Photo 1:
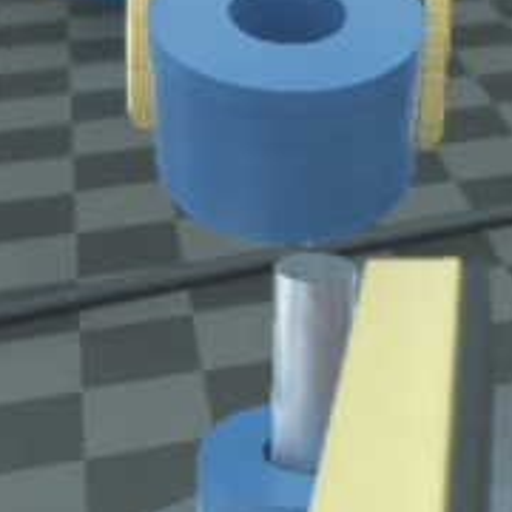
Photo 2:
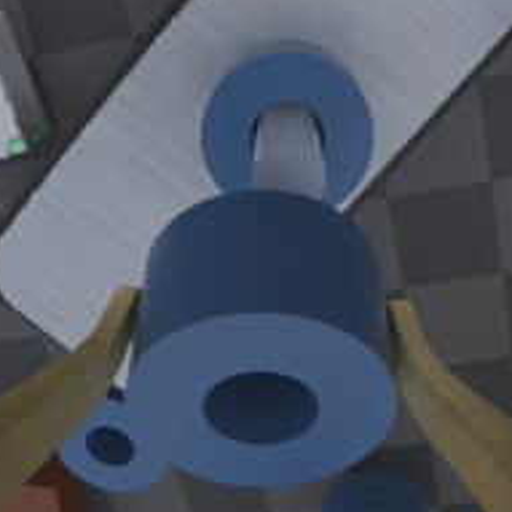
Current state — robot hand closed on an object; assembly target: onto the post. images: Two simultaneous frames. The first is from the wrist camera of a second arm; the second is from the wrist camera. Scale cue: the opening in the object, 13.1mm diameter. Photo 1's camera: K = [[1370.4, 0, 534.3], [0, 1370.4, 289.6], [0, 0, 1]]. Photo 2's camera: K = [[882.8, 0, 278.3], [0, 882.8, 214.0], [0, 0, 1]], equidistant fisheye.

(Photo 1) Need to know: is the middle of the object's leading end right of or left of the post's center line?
left
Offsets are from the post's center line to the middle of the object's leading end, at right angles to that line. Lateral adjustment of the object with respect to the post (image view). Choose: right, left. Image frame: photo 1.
Right
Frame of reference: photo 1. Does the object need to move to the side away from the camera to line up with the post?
Yes
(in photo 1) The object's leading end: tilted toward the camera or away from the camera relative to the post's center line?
away
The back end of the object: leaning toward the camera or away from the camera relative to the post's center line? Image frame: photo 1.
toward
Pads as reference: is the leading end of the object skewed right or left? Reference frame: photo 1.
left
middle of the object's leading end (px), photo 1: (287, 162)
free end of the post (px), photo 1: (316, 267)
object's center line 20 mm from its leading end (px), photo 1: (287, 20)
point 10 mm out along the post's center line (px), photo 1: (318, 196)
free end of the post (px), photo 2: (288, 179)
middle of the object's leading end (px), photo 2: (262, 282)
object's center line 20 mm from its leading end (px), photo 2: (260, 402)
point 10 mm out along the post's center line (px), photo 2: (289, 198)
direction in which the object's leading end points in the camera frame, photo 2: [-0.01, -0.61, 0.79]
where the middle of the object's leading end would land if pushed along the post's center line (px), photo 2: (264, 239)
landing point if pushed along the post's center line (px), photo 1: (284, 293)
